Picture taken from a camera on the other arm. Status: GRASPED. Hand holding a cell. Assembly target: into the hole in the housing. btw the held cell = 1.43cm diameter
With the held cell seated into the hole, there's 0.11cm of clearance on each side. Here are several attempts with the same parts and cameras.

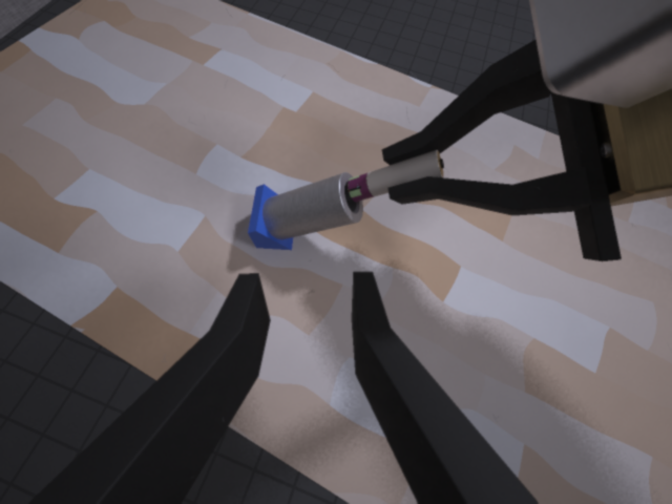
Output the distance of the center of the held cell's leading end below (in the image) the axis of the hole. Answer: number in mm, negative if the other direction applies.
-3.9
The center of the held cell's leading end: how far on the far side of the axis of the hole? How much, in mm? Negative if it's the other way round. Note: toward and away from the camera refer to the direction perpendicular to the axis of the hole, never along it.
3.3
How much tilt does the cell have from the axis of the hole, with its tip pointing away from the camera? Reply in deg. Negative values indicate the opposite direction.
1
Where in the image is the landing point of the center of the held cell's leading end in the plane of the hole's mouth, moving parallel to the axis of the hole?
(352, 190)

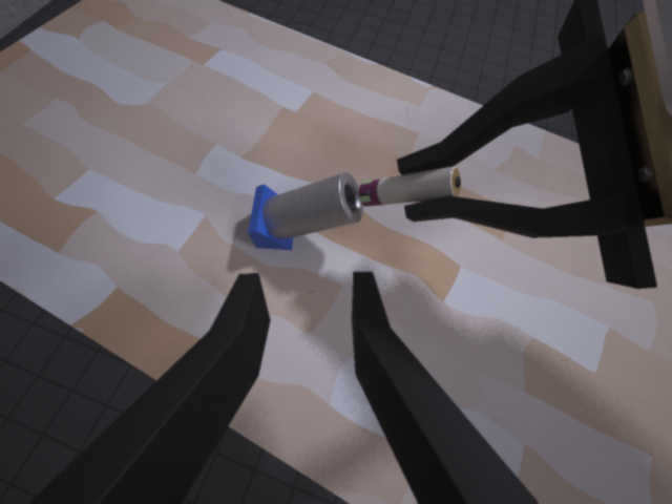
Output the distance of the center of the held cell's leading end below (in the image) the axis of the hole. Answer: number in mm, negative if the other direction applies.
0.1
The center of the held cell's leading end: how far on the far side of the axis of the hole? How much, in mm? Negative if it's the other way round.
0.0
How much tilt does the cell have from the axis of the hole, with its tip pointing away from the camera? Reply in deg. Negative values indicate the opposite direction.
13
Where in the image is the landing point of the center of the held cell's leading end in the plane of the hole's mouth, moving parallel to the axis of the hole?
(352, 197)
